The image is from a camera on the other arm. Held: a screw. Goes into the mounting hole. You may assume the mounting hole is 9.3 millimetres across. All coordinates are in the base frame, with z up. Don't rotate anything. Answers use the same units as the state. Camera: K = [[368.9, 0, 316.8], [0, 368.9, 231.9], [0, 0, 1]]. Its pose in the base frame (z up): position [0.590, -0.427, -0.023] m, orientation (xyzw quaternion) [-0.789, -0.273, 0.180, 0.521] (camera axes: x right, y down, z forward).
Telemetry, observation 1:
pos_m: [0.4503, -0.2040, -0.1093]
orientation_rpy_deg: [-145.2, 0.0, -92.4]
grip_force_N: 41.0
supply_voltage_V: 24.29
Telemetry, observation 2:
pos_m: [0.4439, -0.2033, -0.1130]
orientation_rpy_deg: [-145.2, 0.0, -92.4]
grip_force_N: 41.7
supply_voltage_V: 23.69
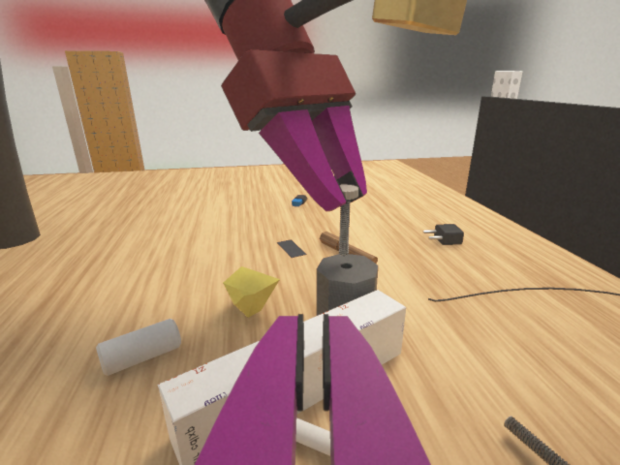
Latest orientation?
[-145.2, 0.0, -92.4]

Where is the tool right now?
[0.4439, -0.2033, -0.1130]

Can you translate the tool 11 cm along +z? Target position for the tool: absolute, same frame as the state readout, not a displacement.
[0.4439, -0.2033, -0.0030]

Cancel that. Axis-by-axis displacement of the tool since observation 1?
[-0.0064, 0.0007, -0.0037]
